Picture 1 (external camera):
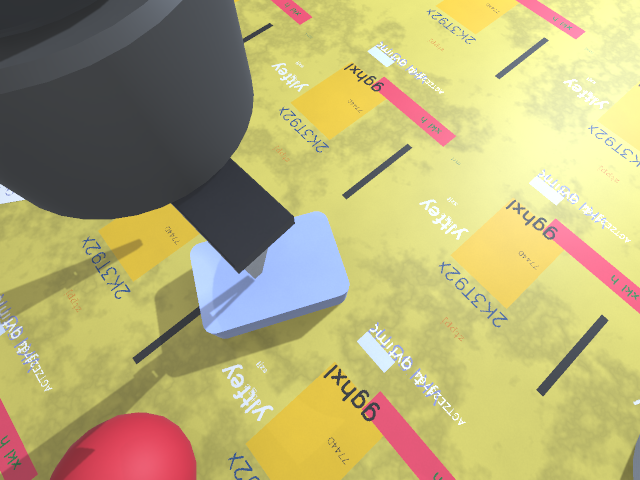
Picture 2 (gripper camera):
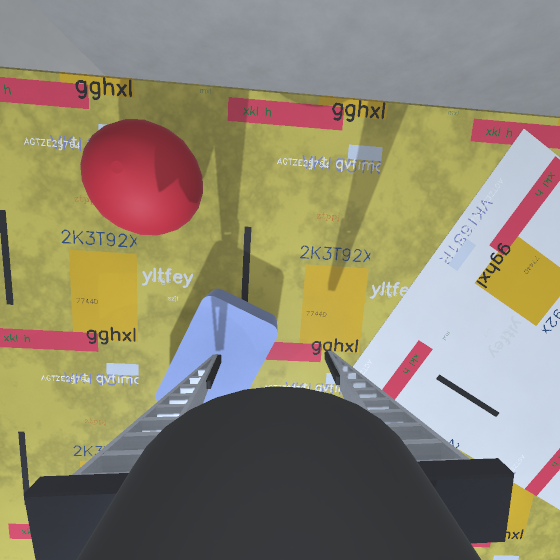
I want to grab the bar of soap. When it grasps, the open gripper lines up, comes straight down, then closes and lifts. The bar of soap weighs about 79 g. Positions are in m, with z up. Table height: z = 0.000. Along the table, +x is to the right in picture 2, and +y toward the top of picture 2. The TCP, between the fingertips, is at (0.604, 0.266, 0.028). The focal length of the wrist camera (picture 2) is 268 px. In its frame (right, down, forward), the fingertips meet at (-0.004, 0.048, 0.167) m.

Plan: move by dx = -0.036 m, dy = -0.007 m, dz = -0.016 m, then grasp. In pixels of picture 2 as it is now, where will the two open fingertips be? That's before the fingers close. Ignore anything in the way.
(172, 358) and (266, 355)

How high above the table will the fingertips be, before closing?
0.012 m

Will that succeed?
Yes.

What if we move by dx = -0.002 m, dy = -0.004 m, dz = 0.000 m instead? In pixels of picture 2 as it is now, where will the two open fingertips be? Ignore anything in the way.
(218, 364) and (321, 361)
